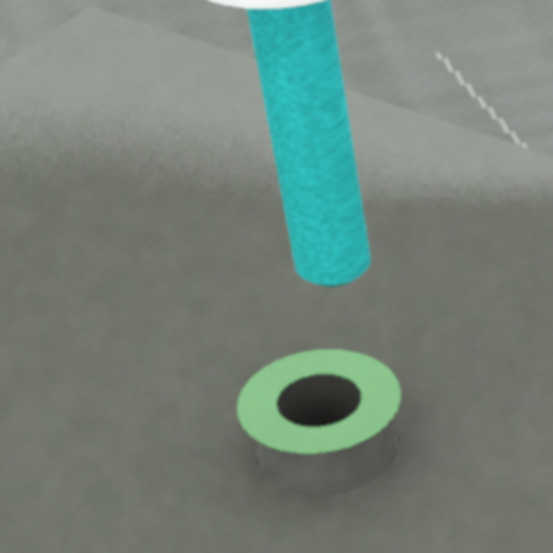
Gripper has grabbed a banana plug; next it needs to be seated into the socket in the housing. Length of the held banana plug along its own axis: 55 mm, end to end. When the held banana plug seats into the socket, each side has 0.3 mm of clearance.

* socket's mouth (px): (319, 400)
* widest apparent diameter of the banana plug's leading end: 53 px
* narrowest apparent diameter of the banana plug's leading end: 31 px
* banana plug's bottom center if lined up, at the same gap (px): (297, 281)
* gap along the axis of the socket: 8.1 mm
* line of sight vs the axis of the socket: 51°
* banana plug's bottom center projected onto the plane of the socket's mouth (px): (354, 390)
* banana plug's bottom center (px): (334, 271)
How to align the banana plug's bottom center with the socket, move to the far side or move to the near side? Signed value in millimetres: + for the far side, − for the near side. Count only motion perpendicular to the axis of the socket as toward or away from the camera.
-0.4
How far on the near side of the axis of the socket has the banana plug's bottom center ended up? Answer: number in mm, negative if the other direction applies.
-0.4
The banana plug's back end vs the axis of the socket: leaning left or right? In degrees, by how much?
0°
